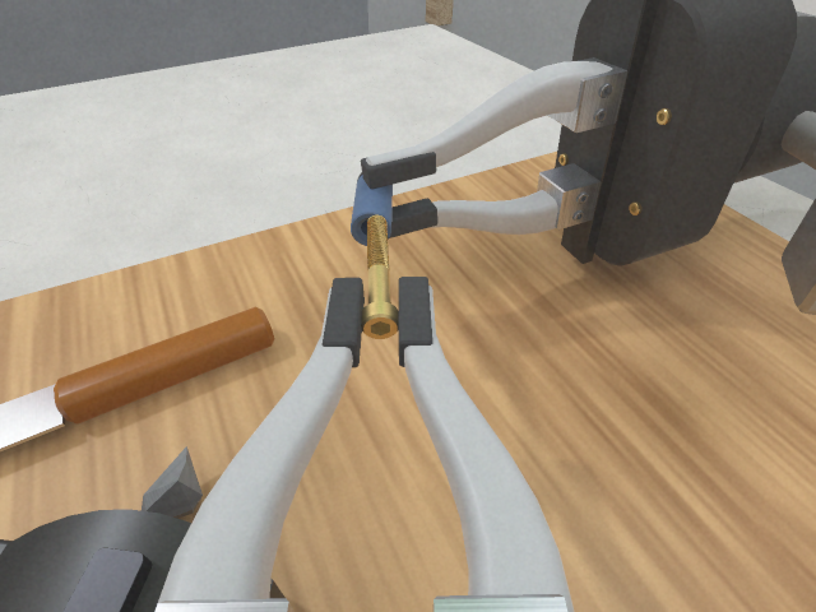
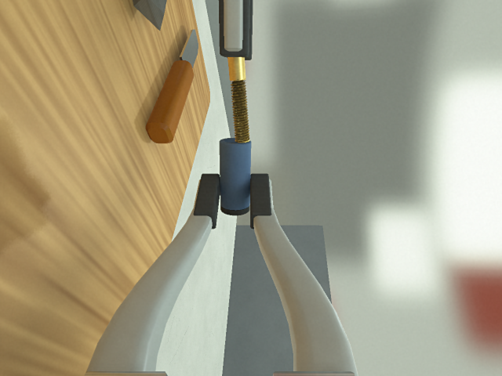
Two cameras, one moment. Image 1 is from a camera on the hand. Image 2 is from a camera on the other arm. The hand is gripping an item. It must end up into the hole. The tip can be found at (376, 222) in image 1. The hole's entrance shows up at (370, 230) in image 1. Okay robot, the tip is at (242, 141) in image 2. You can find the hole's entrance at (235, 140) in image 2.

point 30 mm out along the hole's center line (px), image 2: (235, 57)
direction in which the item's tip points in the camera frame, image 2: [0.06, 0.91, 0.40]
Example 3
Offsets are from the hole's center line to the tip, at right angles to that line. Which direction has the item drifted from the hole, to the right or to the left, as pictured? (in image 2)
It has drifted to the right.
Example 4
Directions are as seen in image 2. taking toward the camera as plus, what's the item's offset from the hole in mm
+2.3 mm
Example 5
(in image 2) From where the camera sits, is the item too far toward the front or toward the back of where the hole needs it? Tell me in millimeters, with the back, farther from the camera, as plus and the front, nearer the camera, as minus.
-2.3 mm
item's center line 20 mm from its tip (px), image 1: (378, 266)
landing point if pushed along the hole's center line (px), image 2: (242, 141)
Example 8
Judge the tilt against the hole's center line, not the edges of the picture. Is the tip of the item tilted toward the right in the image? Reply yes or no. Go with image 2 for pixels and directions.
yes
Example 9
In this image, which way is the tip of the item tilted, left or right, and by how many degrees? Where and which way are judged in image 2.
Right, 5 degrees
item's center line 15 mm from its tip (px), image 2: (239, 100)
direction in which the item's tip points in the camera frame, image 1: [-0.07, -0.73, 0.68]
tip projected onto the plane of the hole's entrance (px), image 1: (376, 221)
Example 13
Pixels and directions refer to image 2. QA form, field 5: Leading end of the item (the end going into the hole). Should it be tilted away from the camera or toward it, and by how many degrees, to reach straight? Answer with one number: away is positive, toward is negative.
-3°
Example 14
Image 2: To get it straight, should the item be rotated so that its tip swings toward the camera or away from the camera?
Toward the camera
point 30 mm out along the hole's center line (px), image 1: (365, 294)
